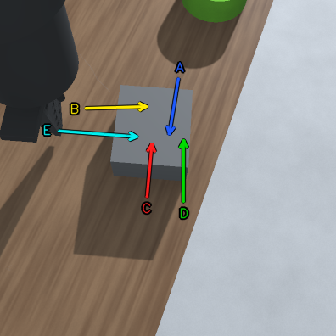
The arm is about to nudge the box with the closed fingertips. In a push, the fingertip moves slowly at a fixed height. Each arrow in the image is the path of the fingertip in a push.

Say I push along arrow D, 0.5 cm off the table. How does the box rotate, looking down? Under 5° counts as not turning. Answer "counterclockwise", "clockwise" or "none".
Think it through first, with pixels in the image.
The push goes from (183, 201) to (183, 140).
In the image, it goes mostly up.
The center of mass is at (152, 133). Projected to the push's height, it's at (152, 138).
The push's line passes right of the center of mass.
Pushing up, right of the center of mass, turns it counterclockwise.
Answer: counterclockwise
